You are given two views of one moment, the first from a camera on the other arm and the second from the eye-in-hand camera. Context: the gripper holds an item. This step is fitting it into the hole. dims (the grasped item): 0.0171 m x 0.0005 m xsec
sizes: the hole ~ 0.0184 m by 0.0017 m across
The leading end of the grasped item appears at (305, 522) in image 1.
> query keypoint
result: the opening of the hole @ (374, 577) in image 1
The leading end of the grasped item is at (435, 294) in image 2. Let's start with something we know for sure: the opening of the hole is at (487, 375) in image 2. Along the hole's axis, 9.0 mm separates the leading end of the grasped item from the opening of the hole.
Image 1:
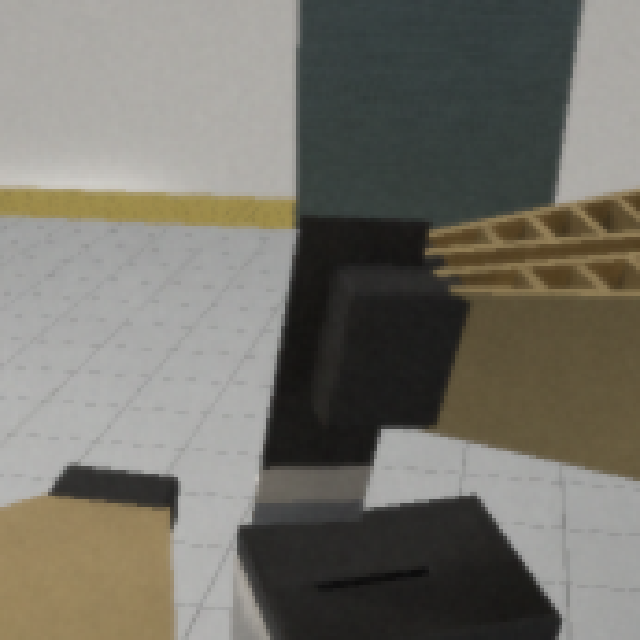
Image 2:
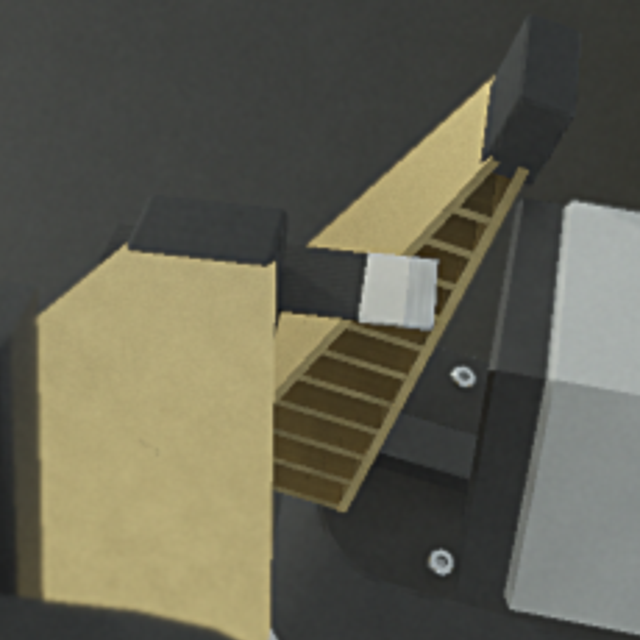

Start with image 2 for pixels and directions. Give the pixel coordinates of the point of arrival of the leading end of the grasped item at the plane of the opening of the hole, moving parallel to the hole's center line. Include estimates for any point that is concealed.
(499, 305)
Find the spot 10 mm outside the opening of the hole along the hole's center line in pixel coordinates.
(413, 361)
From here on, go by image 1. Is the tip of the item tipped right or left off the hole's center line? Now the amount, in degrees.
5° left
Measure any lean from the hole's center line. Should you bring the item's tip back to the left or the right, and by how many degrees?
The right, 5°
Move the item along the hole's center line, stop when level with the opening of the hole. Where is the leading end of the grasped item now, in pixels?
(302, 568)
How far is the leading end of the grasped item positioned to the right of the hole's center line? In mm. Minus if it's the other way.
-11.4
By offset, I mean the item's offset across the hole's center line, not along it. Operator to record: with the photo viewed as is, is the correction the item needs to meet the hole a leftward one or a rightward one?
Rightward
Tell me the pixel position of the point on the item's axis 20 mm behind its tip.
(329, 406)
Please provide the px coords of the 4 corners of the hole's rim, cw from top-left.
(316, 582), (428, 566), (432, 573), (320, 589)
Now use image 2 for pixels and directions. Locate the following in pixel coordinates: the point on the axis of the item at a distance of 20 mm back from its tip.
(292, 277)
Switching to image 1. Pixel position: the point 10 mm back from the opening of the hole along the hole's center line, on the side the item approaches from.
(382, 526)
